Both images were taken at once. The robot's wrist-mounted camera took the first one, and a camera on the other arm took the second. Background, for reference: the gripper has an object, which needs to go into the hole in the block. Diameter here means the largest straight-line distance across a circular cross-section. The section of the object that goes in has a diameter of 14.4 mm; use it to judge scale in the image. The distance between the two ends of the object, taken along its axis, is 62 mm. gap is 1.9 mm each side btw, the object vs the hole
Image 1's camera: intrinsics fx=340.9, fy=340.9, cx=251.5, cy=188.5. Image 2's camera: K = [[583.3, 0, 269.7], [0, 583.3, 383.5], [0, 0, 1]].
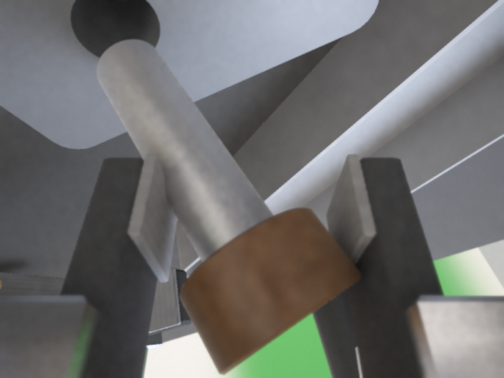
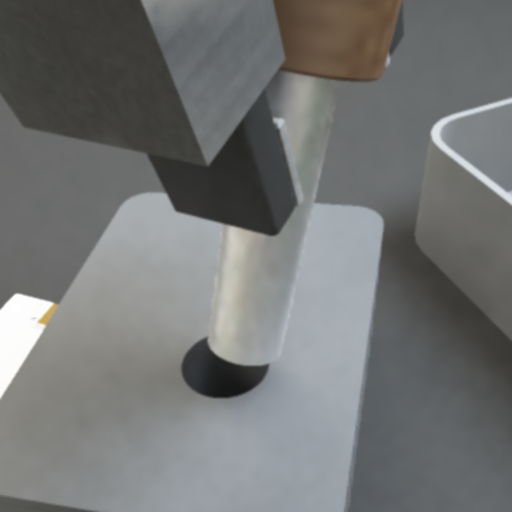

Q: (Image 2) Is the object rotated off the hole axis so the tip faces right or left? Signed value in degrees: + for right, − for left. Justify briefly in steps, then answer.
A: Tip at (245,344)
50 mm back along its center line: (295,53)
If it were straight, that would be at (209,74)
The difference has a component of 94.0 px right
At about 7.34 px/mm, that's 94.0 / 7.34 = 12.8 mm
Its rear end leans asin(12.8 / 50) = 15° that way, so its tip points left
=> -15

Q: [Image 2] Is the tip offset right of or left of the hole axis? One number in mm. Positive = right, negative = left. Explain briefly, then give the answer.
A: Tip at (245,344), hole at (225,363)
Gap along the axis ≈ 7.6 mm
Pushed straight in, it lands at (248,369)
Its miss has a component of 21.9 px right
Scale that way ≈ 4.88 px/mm
Offset = 21.9 / 4.88 = 4.5 mm
=> +4.5

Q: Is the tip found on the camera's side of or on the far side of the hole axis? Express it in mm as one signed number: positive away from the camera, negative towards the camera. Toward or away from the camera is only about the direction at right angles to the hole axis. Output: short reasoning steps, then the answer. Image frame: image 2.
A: Image 2: tip at (245,344), hole at (225,363)
Image 1: tip at (130,69), hole at (117,27)
Let g be the gap along the axis, d the offset away from image 2's camera, and s the offset to the right in image 2
s ≈ 4.5 mm
In image 2 it looks 3.1 mm out along the axis: 0.67 g + 0.74 d - 0.02 s = 3.1
In image 1 it looks 8.1 mm out along the axis: 0.54 g - 0.68 d + 0.51 s = 8.1
Solving: g = 7.6 mm, d = -2.5 mm
=> -2.5

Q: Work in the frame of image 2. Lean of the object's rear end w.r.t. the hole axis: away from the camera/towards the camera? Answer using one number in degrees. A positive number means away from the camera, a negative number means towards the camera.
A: +12
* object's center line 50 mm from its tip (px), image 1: (250,257)
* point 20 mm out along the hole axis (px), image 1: (122,90)
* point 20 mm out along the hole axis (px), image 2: (212,289)
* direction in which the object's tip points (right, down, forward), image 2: [-0.17, 0.79, 0.59]
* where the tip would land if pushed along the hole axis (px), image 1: (128,47)

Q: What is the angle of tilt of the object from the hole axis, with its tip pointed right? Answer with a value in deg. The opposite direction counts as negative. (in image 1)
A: -19
